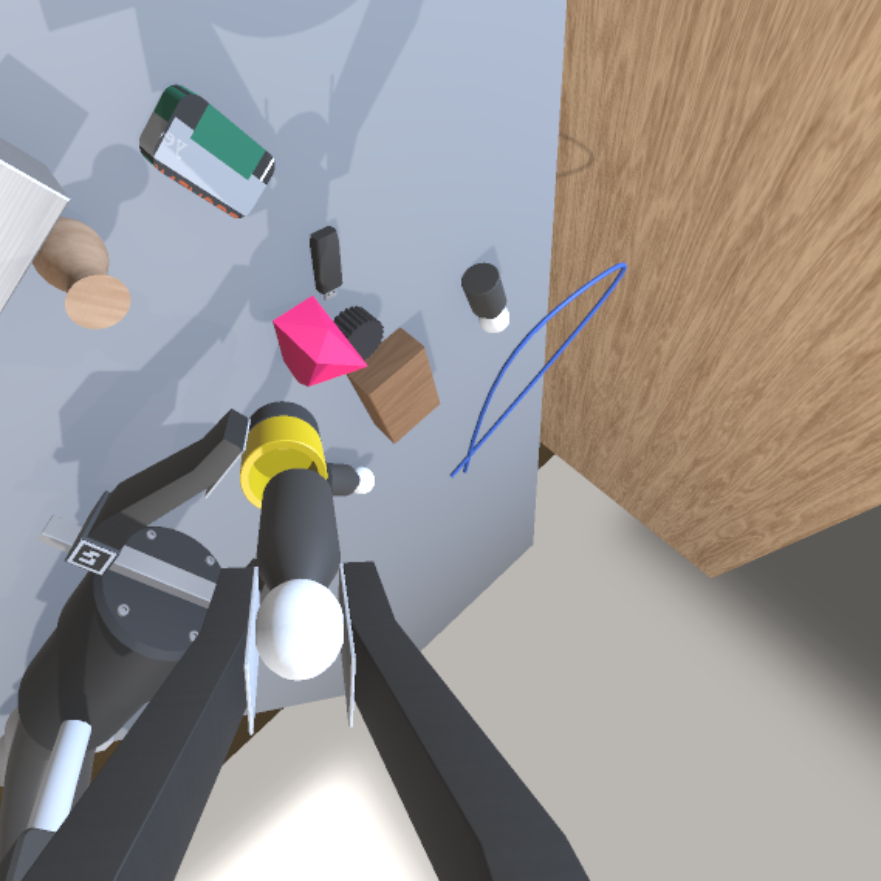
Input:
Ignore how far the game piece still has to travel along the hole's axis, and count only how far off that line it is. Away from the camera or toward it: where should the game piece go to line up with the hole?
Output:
Toward it
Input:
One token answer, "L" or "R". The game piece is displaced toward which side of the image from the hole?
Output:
R
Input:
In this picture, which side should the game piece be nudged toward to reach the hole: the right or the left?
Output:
It should be nudged toward the left.
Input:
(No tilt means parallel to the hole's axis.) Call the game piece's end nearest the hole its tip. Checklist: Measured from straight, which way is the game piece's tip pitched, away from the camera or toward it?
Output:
The tip is pitched 2° away from the camera.
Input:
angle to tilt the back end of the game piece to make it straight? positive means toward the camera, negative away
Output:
-2°
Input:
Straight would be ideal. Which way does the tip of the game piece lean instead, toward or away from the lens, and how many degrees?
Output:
Away from the lens, 2°
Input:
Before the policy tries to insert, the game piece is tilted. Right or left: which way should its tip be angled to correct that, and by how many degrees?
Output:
Left, 2 degrees
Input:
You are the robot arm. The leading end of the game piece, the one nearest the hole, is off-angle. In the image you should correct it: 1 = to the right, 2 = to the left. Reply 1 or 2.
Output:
2
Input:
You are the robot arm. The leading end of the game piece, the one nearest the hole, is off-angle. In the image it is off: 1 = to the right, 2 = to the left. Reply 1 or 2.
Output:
1
